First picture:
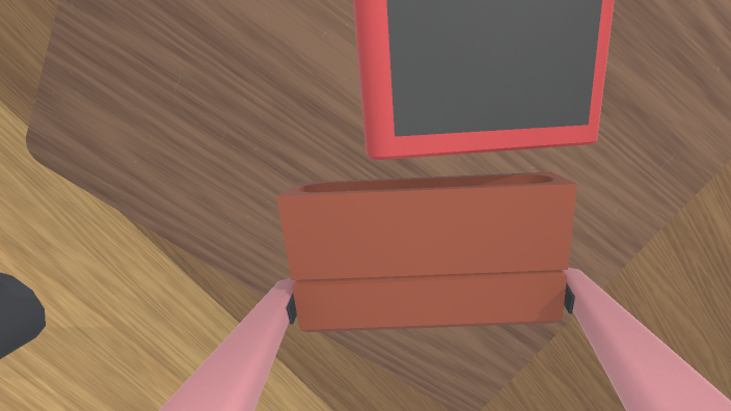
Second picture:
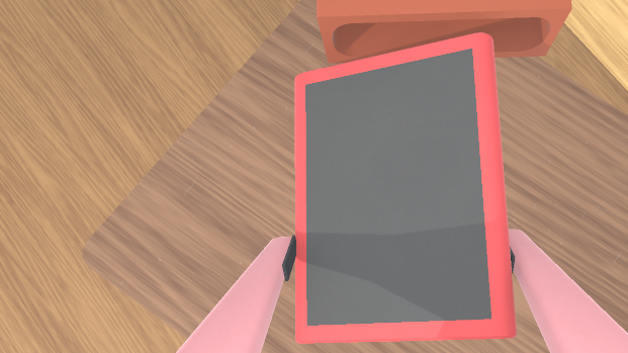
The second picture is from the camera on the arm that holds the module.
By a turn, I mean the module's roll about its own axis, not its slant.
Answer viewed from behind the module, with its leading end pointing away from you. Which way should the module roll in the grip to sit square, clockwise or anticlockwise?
clockwise
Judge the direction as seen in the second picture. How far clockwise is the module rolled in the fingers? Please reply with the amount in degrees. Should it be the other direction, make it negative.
-17
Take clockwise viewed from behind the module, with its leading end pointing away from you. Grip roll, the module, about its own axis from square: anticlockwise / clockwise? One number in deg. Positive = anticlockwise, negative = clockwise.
17
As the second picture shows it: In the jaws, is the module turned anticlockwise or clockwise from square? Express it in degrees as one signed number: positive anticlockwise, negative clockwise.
17
